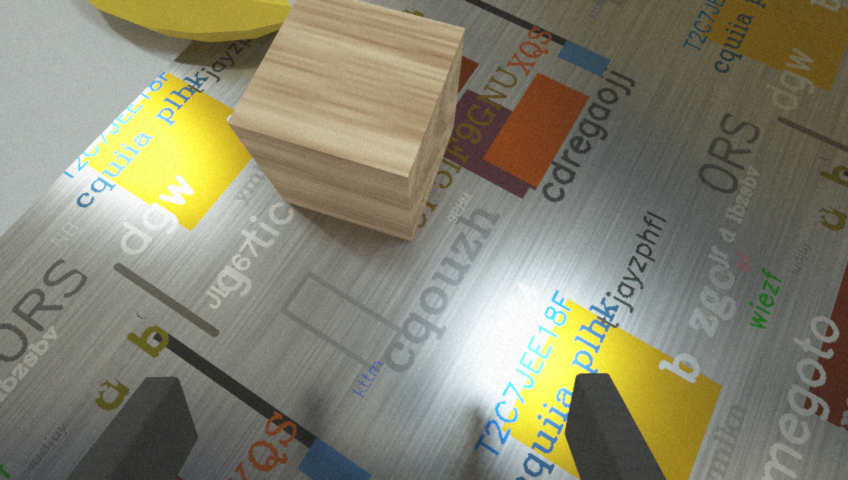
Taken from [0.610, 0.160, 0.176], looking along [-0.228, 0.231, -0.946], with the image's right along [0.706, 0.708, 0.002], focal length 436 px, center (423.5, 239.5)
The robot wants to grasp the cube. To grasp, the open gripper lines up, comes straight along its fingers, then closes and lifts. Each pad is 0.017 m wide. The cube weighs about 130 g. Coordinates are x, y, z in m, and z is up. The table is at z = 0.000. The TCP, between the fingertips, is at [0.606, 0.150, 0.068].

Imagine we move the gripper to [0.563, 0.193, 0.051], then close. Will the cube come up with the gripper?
No

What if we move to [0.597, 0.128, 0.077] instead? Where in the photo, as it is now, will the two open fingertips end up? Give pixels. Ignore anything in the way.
[52, 456] and [481, 452]
